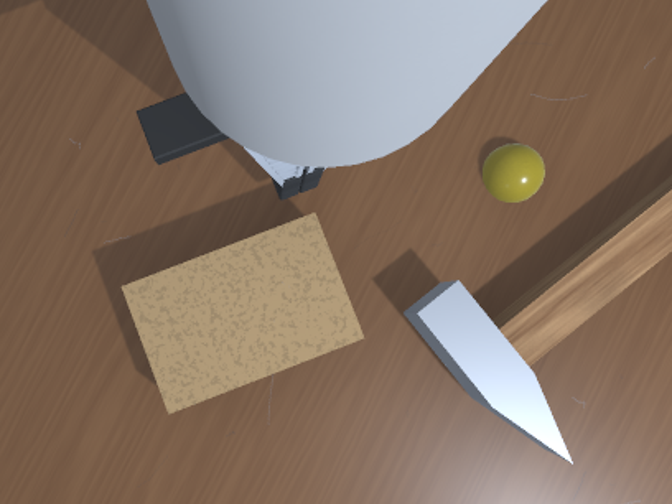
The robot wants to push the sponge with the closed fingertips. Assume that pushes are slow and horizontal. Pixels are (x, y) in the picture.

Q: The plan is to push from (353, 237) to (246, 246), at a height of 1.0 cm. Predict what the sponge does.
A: It slides, and turns counterclockwise by about 25° (seen from above).
